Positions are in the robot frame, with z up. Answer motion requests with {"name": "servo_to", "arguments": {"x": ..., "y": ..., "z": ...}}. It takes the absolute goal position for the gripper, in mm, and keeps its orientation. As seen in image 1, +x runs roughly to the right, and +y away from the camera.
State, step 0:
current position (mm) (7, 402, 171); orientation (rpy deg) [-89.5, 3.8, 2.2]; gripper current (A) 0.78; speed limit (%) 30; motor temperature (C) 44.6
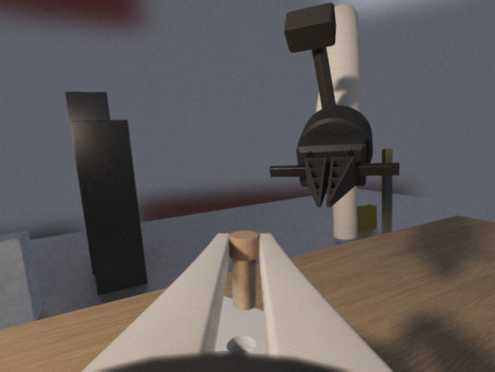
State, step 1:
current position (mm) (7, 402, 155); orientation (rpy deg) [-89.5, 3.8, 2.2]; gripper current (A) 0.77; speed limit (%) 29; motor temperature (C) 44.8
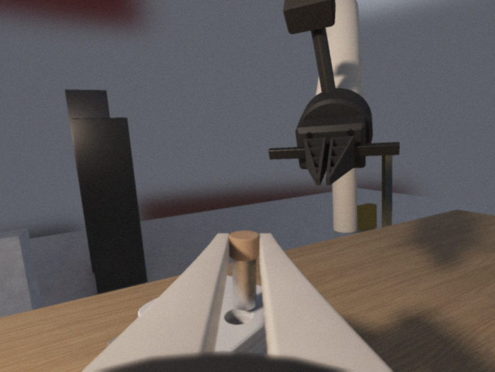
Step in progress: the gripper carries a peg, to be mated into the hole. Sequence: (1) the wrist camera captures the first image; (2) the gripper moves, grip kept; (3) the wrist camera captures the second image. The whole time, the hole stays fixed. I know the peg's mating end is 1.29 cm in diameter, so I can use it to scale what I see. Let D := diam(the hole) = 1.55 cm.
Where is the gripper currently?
(7, 402, 155)

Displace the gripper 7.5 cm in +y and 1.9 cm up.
{"name": "servo_to", "arguments": {"x": 7, "y": 477, "z": 174}}

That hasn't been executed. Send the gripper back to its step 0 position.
{"name": "servo_to", "arguments": {"x": 7, "y": 402, "z": 171}}
